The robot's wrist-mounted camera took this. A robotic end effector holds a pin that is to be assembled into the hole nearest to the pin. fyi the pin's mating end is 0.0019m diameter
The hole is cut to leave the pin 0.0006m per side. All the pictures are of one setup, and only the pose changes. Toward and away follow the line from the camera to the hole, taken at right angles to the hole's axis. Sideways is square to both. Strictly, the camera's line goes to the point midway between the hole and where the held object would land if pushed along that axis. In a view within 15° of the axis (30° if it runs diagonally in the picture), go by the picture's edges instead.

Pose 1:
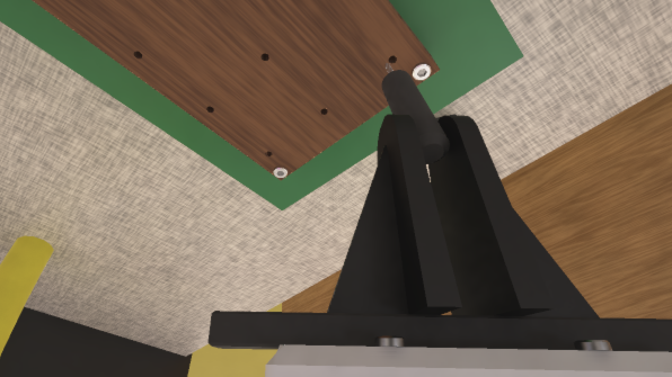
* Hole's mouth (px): [392, 59]
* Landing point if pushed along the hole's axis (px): [384, 59]
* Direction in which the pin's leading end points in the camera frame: [0.02, -0.59, 0.81]

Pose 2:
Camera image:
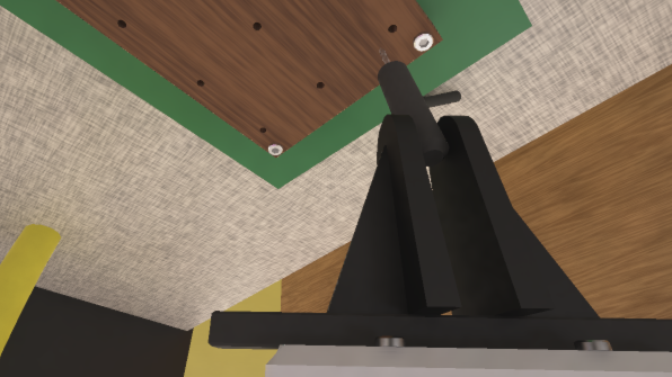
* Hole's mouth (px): [392, 29]
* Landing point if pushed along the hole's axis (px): [379, 44]
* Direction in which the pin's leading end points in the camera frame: [-0.04, -0.69, 0.72]

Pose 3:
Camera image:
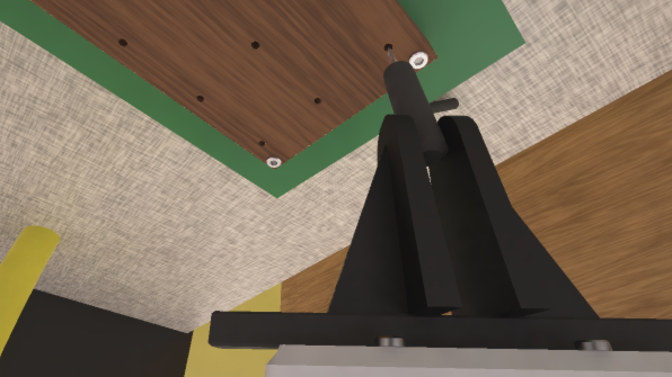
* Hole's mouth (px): [388, 47]
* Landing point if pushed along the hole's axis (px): [388, 47]
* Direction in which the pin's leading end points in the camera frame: [0.01, -0.69, 0.72]

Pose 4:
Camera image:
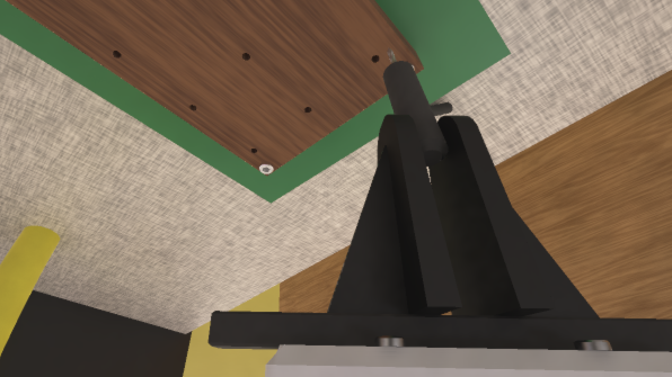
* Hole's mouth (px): [375, 59]
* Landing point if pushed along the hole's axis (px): [388, 47]
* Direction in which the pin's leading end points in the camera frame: [0.01, -0.69, 0.72]

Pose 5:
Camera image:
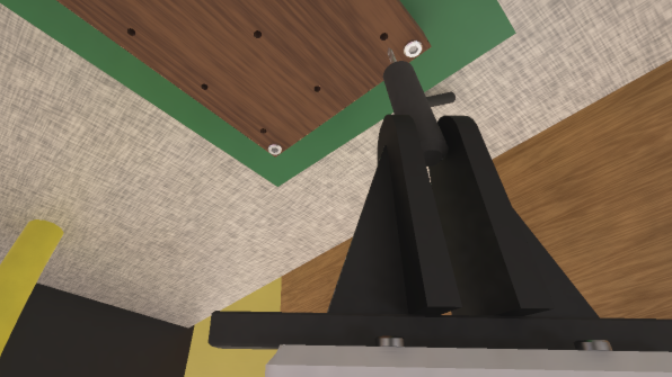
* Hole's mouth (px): [384, 36]
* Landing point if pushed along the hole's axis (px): [384, 36]
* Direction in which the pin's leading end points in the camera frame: [0.01, -0.69, 0.72]

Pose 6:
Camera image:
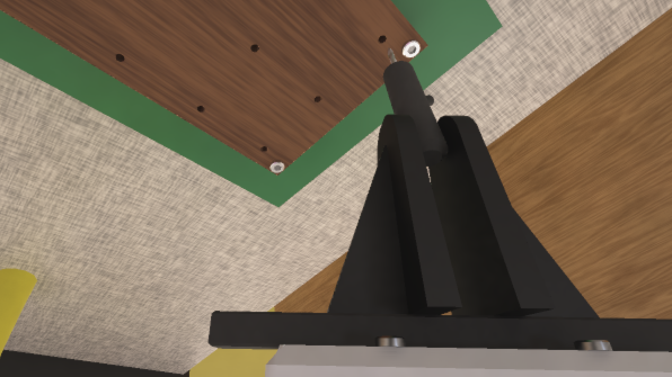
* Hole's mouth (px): [382, 39]
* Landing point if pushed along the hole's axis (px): [381, 39]
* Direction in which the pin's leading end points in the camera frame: [0.01, -0.69, 0.72]
